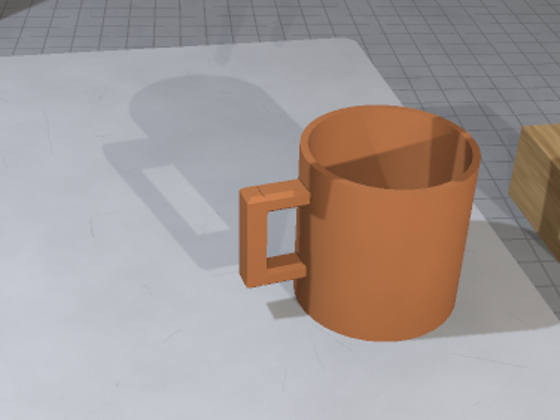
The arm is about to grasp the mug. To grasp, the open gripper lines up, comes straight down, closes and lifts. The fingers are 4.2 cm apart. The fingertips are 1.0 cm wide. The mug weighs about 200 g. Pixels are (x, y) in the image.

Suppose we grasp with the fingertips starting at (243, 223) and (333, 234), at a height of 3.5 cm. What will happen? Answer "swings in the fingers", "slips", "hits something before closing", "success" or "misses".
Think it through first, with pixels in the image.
Way in: clear.
The fingers overlap it by 4.4 cm from their tips.
Width at the pads: 0.6 cm
Once gripped, the pads press on it head-on.
Weight: about 200 g
Center of mass: (368, 233), 3.2 cm horizontally from the middle of where it's gripped
The pads can hold that.
Answer: success
